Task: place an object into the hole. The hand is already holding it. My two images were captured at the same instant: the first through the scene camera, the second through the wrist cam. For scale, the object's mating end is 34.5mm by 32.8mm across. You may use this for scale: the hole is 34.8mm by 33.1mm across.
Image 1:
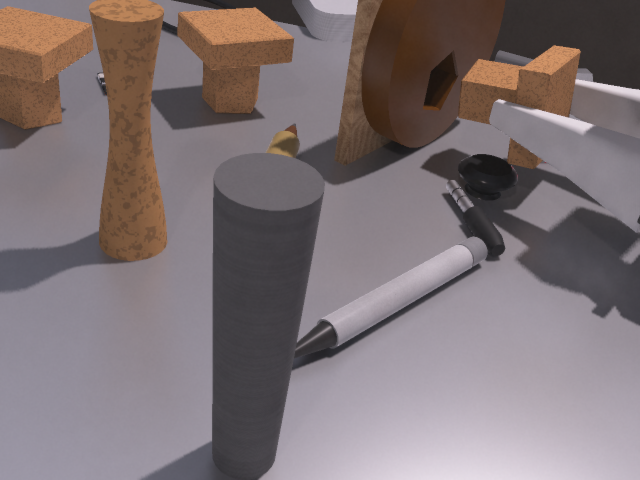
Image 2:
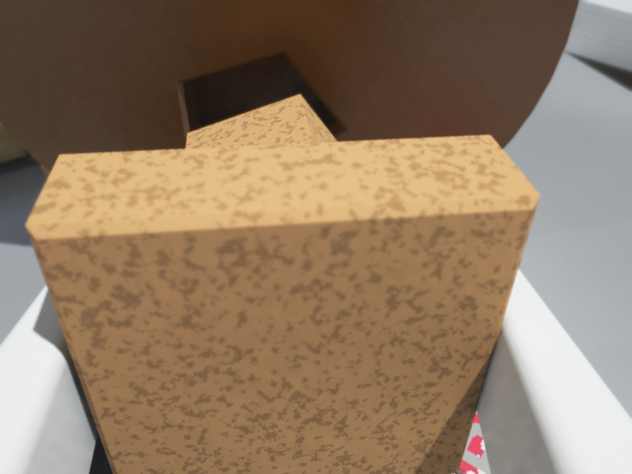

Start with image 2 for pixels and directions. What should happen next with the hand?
Swing the object's back end 4° left and 9° away from the camera, pivoting on its leading end. Move the object 3 mm left and 1 mm away from the camera. Then guide it straight in.
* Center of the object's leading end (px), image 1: (469, 91)
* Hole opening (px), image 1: (441, 83)
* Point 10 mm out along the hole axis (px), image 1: (456, 89)
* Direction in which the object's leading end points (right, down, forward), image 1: [-0.83, -0.27, 0.48]
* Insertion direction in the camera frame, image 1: [-0.77, -0.44, 0.46]
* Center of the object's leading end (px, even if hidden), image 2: (270, 177)
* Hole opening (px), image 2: (257, 129)
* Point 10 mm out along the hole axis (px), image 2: (255, 158)
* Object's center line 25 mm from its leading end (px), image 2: (281, 256)
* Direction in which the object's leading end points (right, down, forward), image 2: [-0.12, -0.59, 0.80]
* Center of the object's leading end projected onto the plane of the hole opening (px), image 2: (272, 128)
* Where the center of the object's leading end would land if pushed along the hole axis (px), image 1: (444, 81)
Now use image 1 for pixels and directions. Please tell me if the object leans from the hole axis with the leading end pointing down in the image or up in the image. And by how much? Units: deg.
10° down
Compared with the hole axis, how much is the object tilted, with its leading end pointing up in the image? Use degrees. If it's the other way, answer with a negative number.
-10
